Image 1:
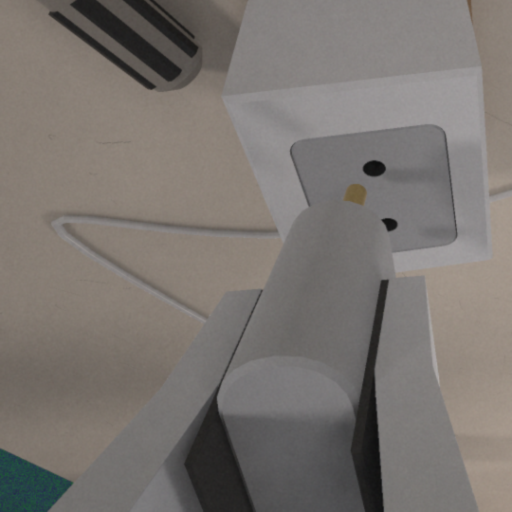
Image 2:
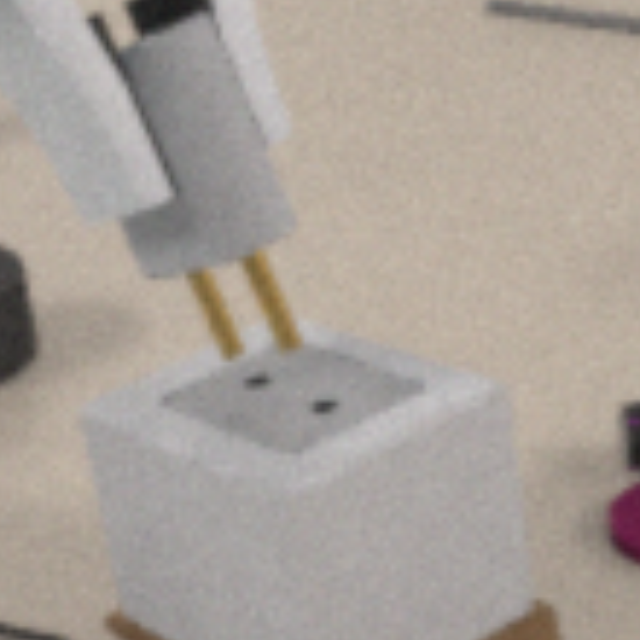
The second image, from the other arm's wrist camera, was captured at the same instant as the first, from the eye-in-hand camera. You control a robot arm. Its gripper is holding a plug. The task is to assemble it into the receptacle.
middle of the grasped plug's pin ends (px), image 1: (363,230)
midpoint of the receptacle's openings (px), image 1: (381,198)
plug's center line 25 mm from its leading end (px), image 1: (344,306)
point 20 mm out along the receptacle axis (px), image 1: (382,269)
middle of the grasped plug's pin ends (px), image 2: (263,352)
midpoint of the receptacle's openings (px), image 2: (290,394)
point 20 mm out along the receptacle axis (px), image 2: (273,291)
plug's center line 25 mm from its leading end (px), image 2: (206,223)
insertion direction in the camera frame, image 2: [0.18, 0.88, 0.44]
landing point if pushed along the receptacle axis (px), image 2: (271,400)
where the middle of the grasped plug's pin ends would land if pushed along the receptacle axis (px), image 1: (363,197)
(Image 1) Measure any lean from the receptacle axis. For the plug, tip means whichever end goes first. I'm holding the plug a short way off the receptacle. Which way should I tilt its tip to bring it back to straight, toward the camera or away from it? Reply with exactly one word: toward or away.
toward
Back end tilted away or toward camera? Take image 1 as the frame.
toward
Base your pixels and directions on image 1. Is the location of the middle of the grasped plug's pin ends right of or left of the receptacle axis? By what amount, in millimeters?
left, 4 mm
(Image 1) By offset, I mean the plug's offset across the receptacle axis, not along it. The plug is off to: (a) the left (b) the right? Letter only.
a
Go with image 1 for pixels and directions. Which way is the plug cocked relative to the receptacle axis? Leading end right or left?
right
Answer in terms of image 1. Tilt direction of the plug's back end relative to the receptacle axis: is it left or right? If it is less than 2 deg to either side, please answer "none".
left
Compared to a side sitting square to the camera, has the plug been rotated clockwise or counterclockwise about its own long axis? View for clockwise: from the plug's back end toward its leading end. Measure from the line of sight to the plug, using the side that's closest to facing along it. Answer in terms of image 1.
counterclockwise
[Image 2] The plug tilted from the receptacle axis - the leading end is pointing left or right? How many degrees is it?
right, 14 deg
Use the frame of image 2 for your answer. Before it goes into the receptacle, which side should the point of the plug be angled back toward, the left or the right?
It should be angled back toward the left.
